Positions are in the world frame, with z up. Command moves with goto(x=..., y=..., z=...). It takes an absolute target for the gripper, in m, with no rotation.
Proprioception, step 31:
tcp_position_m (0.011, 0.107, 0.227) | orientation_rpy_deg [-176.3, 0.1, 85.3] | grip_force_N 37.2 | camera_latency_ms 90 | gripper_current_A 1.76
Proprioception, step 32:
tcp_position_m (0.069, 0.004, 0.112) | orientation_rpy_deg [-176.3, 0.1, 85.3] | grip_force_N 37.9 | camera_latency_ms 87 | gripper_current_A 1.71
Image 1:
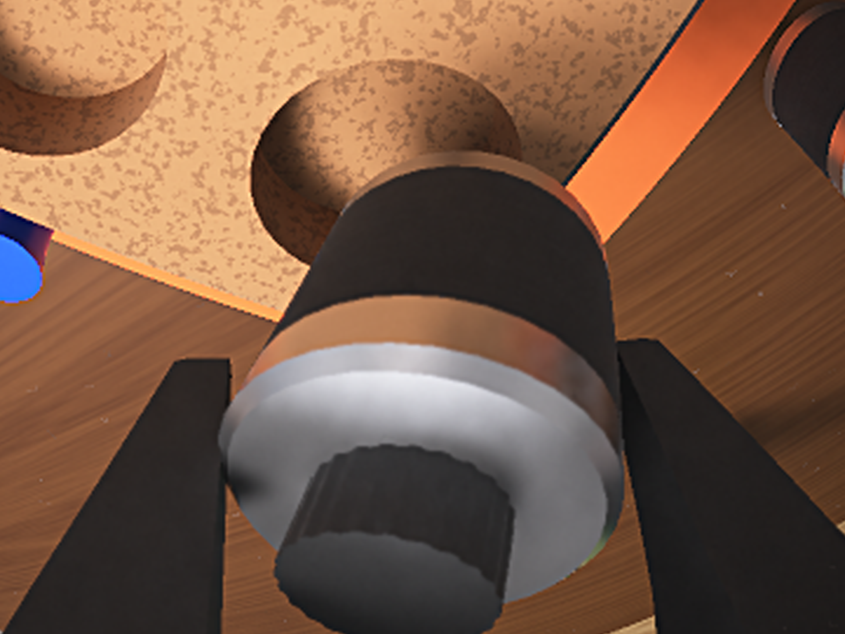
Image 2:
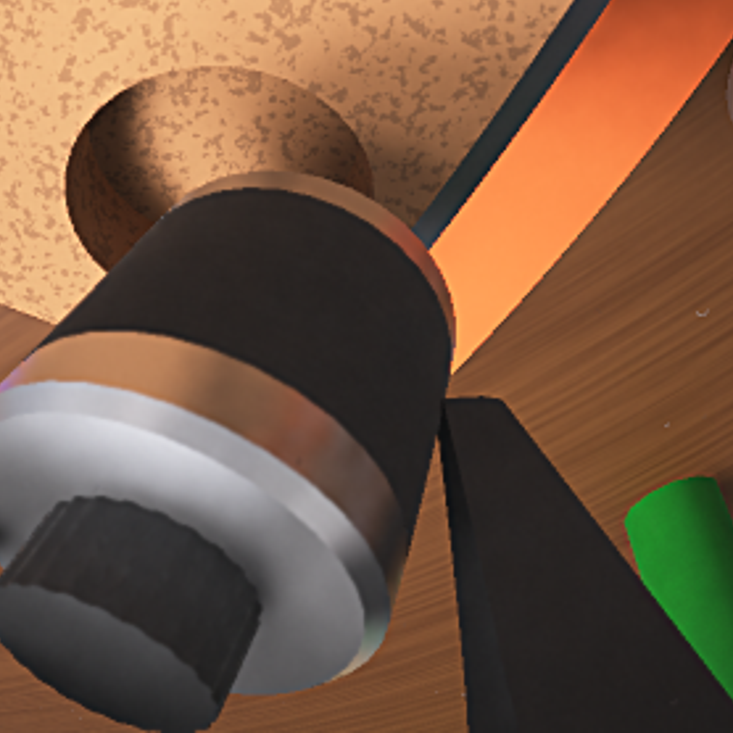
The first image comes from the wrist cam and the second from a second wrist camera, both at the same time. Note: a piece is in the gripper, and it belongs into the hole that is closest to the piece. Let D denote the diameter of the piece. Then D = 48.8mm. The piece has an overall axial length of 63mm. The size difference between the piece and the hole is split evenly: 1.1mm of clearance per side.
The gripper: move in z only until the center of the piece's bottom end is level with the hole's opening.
goto(x=0.069, y=0.004, z=0.094)

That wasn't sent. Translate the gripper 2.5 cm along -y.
goto(x=0.069, y=-0.021, z=0.112)
